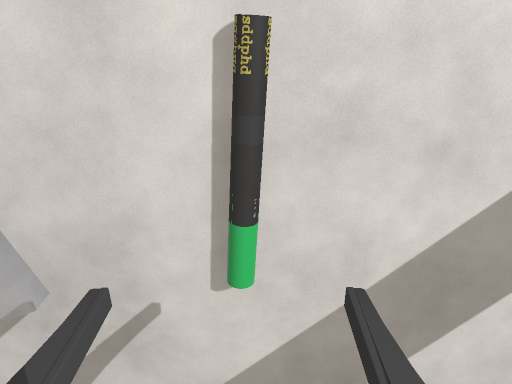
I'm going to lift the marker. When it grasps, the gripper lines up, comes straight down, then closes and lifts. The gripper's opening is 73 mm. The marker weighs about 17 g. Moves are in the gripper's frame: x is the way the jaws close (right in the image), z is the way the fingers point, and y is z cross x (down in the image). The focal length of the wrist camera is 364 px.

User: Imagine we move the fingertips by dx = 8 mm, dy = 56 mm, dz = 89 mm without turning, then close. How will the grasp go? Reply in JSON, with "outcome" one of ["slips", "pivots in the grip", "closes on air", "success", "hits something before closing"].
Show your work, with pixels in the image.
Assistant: Open fingertips: [195, 272] and [317, 271]
Their height above the table: 3 mm
Way in: clear.
The fingers overlap it by 13 mm from their tips.
Width at the pads: 15 mm
Once gripped, the pads press on it head-on.
Weight: about 17 g
Center of mass: [245, 168], 68 mm horizontally from the middle of where it's gripped
The pads can hold that.
Answer: {"outcome": "success"}

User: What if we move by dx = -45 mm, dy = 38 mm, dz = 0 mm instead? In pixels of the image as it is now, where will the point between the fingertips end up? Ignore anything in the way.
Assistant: [106, 383]
